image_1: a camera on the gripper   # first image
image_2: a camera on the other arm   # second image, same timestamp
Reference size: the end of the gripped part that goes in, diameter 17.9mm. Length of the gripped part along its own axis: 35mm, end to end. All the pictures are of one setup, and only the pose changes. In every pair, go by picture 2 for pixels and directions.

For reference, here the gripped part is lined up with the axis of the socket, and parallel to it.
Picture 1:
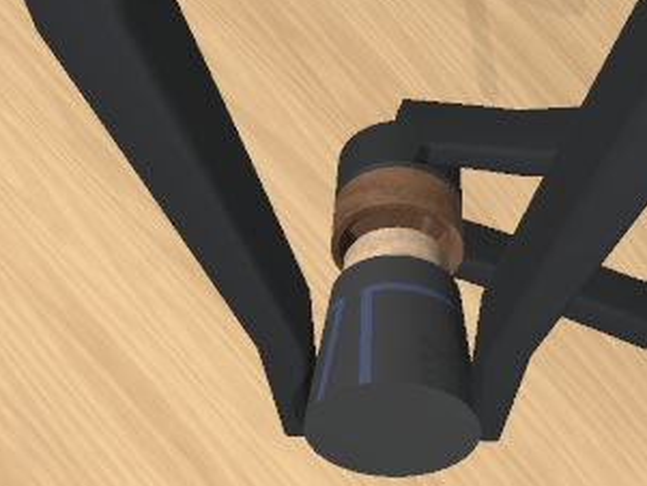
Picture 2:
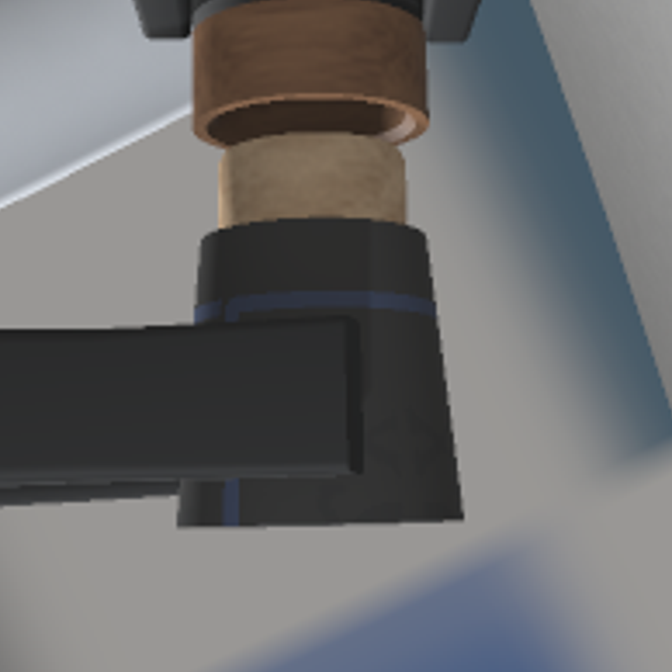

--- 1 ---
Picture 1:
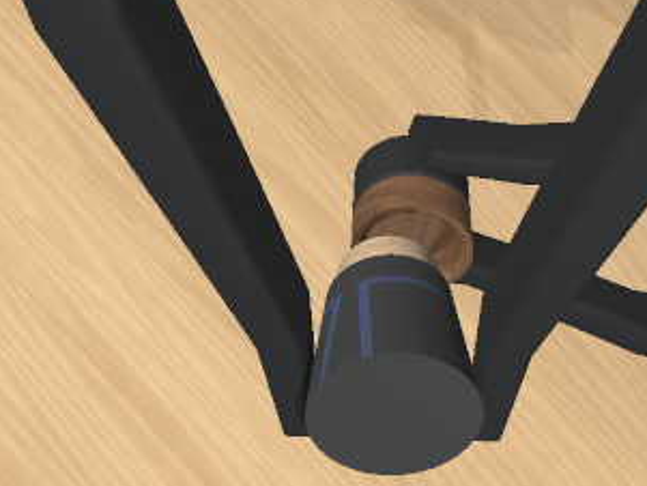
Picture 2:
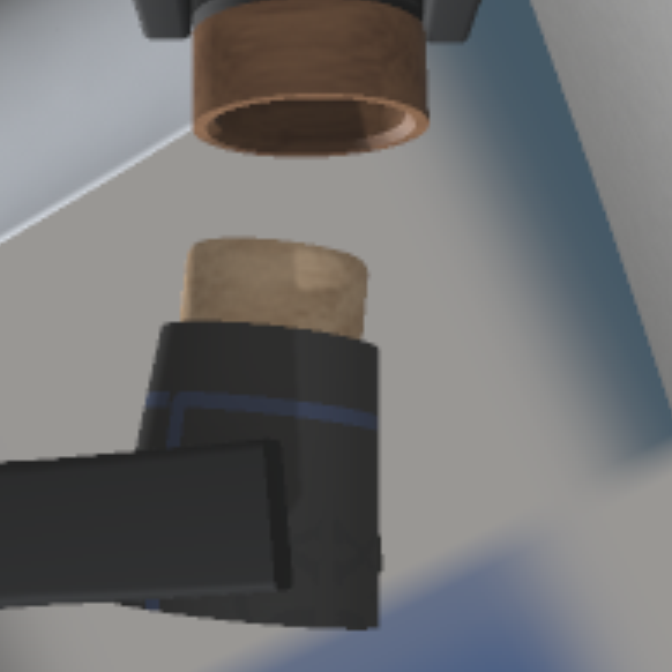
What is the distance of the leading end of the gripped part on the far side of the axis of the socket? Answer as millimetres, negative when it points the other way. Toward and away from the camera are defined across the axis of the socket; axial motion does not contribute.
6
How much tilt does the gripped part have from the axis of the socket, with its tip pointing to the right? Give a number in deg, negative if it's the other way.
7
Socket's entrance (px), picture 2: (310, 128)
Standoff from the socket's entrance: 11 mm

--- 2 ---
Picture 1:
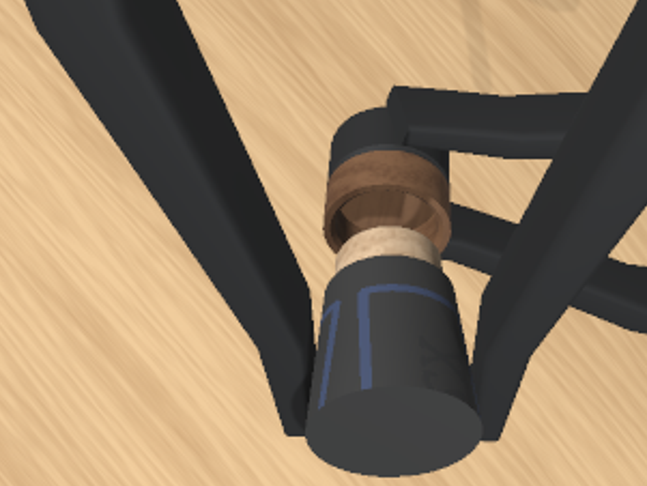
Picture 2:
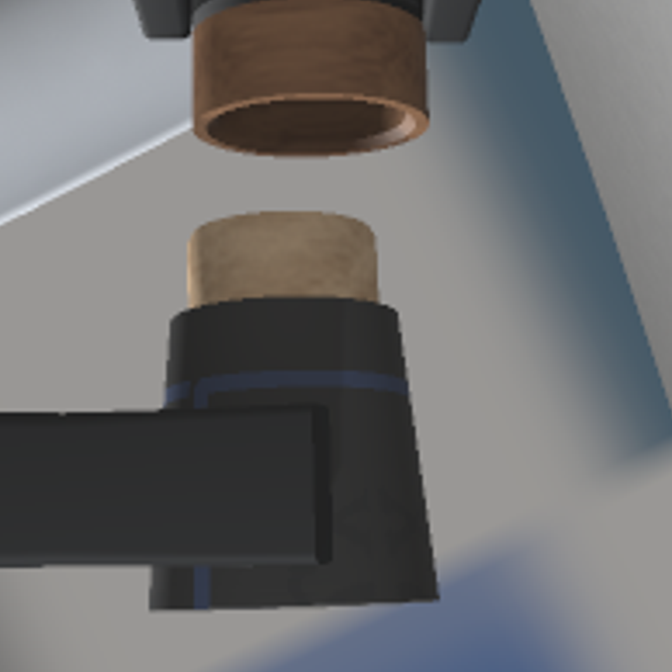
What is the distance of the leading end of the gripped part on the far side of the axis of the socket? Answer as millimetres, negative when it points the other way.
0
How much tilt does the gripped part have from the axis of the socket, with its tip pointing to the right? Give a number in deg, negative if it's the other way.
-1
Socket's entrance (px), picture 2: (310, 128)
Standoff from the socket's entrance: 10 mm
